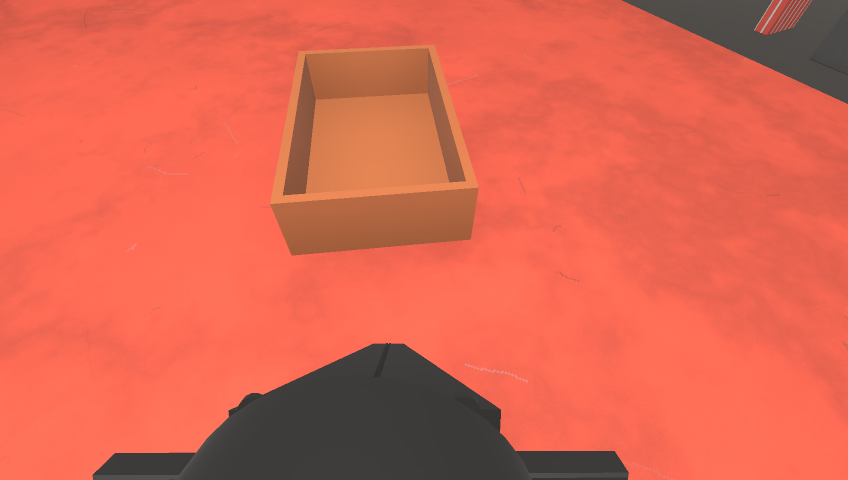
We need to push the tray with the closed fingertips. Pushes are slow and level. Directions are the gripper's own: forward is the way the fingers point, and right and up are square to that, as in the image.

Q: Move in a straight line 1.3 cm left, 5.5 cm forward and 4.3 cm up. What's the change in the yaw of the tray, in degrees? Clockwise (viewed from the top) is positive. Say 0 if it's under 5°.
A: 0

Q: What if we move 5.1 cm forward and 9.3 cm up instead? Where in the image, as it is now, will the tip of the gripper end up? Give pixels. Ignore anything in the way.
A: [395, 74]
